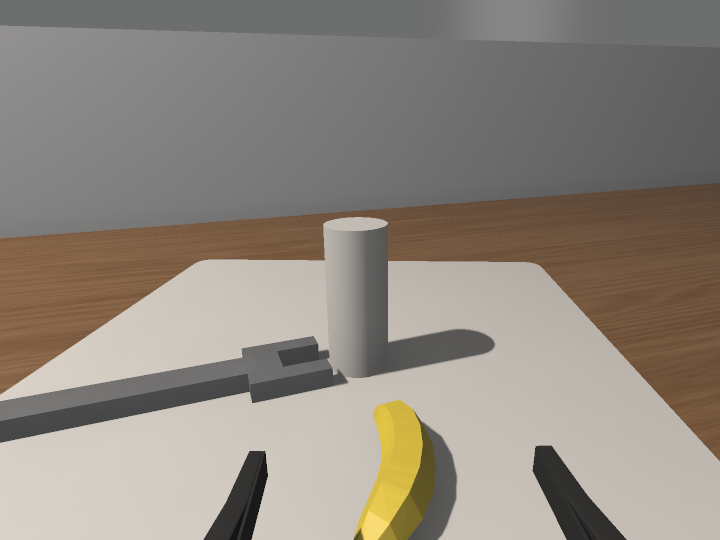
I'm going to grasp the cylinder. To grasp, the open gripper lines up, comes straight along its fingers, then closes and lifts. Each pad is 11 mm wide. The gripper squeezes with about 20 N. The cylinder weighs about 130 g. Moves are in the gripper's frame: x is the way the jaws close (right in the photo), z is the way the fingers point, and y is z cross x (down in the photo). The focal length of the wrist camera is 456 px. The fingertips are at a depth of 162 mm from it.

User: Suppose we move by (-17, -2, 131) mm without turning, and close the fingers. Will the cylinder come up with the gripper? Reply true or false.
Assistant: false

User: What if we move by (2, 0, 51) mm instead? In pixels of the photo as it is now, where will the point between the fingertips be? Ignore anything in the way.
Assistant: (394, 382)

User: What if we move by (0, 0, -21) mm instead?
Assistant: (406, 509)
